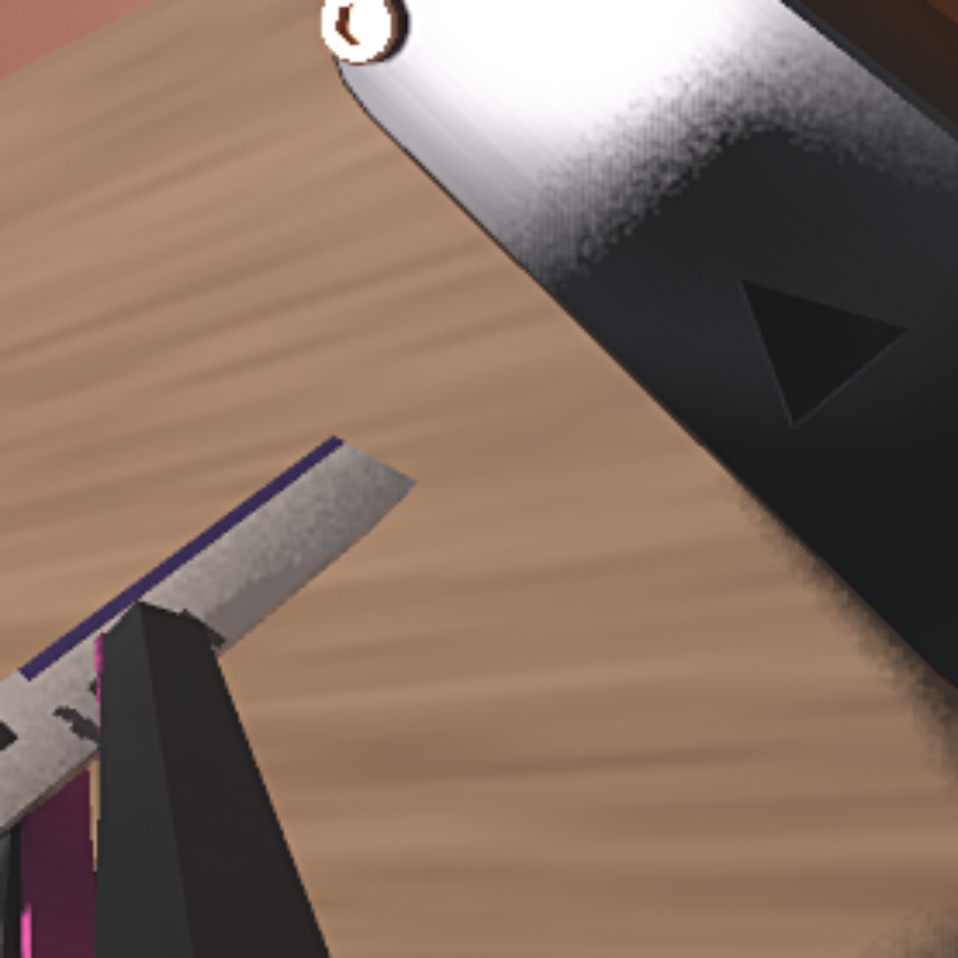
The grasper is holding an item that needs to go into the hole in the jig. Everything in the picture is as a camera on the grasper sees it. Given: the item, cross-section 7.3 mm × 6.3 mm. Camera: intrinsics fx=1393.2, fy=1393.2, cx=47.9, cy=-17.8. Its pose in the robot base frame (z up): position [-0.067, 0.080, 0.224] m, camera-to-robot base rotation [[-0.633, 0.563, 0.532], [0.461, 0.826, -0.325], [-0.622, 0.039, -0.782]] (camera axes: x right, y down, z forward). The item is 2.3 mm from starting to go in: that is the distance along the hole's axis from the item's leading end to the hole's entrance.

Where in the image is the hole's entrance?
(811, 346)

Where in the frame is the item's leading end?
(378, 478)

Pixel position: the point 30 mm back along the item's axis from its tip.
(71, 724)

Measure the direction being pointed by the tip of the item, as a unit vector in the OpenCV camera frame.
[0.75, -0.26, 0.61]

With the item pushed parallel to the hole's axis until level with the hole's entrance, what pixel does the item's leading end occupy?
(391, 468)

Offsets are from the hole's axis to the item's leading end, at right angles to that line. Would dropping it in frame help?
No

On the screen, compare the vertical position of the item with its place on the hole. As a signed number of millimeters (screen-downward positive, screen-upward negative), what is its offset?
+14 mm

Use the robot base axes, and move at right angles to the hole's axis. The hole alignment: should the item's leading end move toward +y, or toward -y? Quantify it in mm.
+y, 4 mm

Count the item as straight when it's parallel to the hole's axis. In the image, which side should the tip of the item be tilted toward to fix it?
Left

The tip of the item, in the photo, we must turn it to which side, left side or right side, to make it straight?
left

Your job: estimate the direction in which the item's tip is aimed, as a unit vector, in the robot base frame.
[-0.30, -0.07, -0.95]

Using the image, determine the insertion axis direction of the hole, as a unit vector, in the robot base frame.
[0.00, 0.00, -1.00]

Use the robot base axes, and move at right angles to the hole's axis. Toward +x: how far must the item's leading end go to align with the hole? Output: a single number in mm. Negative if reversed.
-30

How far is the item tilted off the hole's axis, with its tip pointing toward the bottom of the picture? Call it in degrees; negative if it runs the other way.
-13.5
